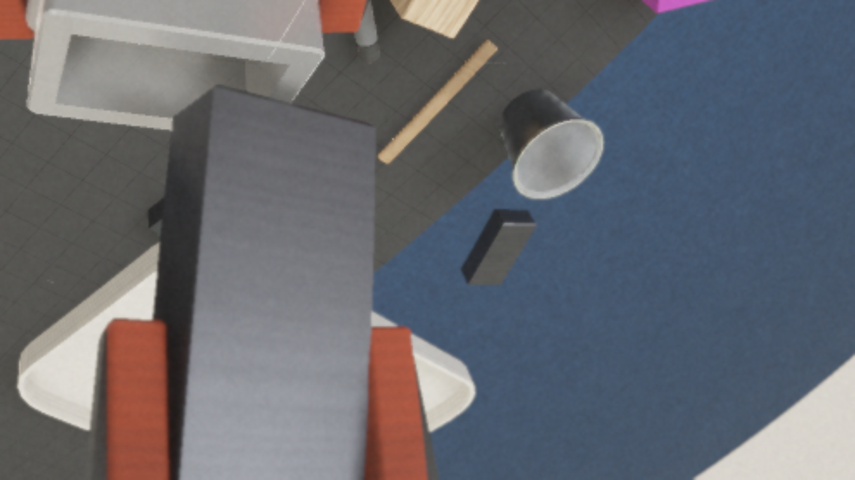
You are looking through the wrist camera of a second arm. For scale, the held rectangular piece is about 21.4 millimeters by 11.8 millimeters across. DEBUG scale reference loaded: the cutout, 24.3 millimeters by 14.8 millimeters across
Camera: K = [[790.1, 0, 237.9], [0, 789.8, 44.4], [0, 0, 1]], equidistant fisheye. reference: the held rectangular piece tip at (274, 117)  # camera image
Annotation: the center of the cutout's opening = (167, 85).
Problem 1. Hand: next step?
Tilt the held rectangular piece's rear end 6.5° right and 8.9° toward the camera, pivoting on its tip. Roll it 9.3° counterclockwise, as seen from its rear end. Shift the held rectangular piece 12 mm left and 6 mm toward the camera. Then guide it straight in.

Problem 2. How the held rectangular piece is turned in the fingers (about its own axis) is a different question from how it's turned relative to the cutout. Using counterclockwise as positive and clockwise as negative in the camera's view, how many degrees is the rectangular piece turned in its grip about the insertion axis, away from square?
-8.9°

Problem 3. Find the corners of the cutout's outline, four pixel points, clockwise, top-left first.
(70, 33), (290, 64), (248, 127), (55, 103)

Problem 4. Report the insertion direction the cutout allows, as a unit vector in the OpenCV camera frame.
[-0.04, -0.82, 0.57]

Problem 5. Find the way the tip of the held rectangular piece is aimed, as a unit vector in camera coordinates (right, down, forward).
[0.07, -0.90, 0.43]

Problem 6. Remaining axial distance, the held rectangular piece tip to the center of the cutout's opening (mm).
1 mm

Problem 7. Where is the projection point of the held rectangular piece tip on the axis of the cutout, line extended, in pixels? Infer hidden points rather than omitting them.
(167, 96)

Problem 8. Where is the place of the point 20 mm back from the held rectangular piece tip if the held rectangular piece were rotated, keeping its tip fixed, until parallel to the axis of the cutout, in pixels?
(286, 276)

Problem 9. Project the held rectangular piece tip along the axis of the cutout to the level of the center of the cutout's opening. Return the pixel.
(273, 106)
